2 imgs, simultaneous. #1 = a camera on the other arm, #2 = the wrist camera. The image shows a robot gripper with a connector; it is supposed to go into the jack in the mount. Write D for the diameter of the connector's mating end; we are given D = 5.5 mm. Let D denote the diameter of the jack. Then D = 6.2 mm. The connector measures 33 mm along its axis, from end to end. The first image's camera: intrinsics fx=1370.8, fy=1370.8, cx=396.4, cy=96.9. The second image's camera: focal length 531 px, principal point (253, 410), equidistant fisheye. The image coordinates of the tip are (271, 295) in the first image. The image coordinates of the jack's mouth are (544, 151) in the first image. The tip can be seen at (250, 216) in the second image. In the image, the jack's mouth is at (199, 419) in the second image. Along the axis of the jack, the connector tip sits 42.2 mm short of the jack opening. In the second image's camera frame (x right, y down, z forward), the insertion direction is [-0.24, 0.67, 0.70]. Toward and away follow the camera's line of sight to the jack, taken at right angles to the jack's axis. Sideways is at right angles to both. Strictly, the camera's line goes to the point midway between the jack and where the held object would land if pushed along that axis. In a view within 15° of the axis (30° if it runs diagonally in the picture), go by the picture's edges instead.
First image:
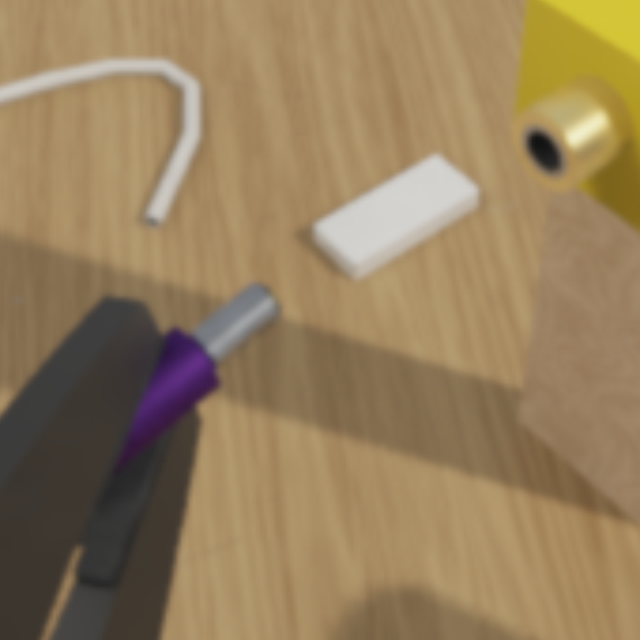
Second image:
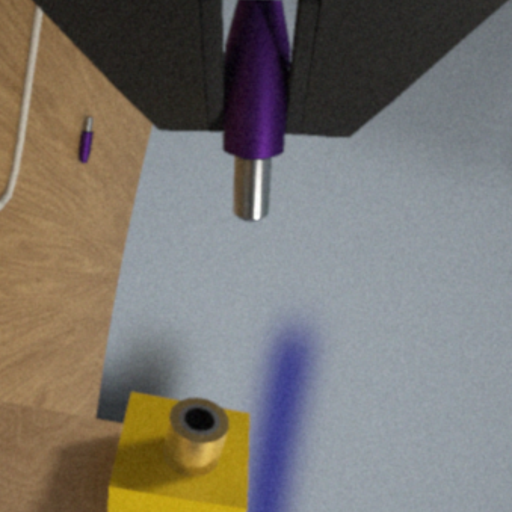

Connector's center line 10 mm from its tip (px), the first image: (204, 350)
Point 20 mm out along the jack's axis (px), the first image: (434, 225)
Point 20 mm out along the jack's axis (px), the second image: (219, 342)
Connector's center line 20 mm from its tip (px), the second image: (255, 89)
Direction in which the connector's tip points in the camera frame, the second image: [-0.04, 0.70, 0.71]
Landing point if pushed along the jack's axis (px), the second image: (201, 403)
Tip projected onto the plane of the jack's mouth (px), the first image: (520, 133)
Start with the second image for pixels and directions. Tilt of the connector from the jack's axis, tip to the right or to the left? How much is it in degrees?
12° right
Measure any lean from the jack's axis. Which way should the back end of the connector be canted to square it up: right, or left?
It should be canted right.
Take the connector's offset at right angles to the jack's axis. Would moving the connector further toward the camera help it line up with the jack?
Yes
